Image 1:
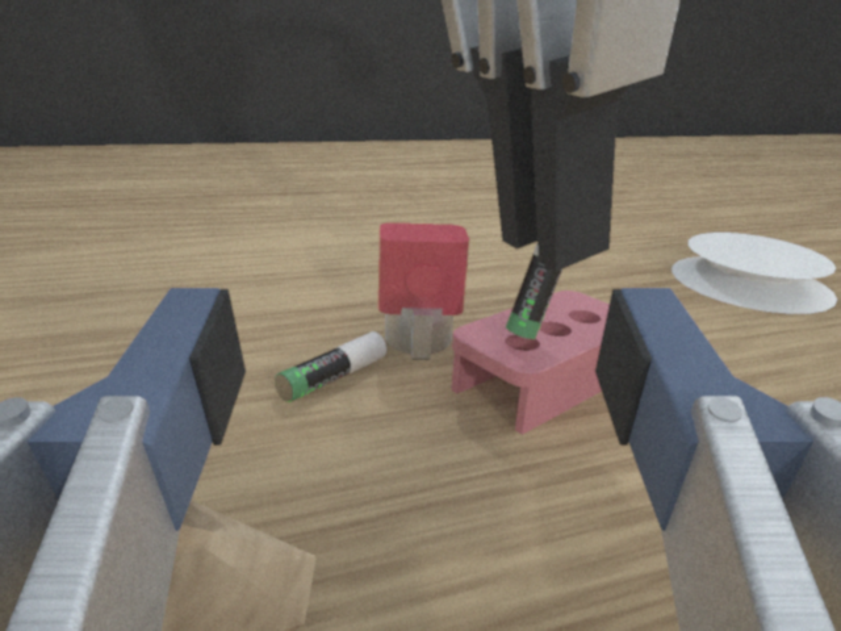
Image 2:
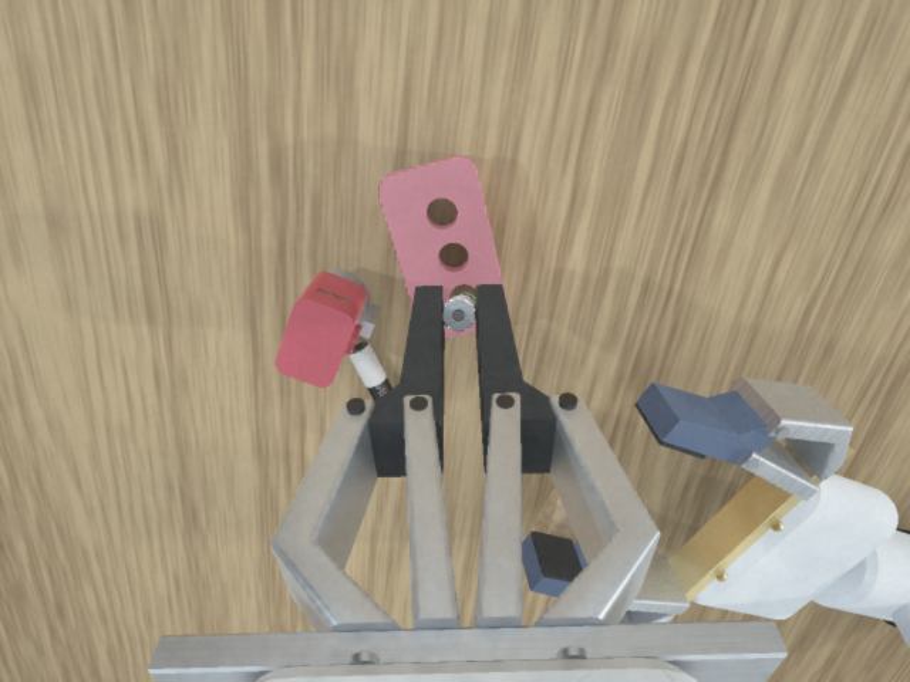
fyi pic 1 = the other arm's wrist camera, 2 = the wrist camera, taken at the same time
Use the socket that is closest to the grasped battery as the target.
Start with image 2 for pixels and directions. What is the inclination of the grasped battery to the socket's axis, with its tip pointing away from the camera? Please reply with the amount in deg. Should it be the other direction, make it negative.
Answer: 18.7
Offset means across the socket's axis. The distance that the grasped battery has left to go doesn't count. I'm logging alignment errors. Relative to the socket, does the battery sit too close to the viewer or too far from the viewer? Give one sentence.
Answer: It sits too far from the viewer.
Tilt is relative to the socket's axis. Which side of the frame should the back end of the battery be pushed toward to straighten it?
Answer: Right
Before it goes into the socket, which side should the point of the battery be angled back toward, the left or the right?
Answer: It should be angled back toward the left.
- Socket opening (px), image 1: (522, 342)
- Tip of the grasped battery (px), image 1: (520, 333)
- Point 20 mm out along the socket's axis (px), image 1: (529, 286)
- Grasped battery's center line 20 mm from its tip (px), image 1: (542, 275)
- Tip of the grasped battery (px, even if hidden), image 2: (464, 305)
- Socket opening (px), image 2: (464, 298)
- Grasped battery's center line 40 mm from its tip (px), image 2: (459, 313)
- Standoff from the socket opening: 0.004 m
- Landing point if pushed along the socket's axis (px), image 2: (464, 301)
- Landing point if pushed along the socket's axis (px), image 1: (518, 343)
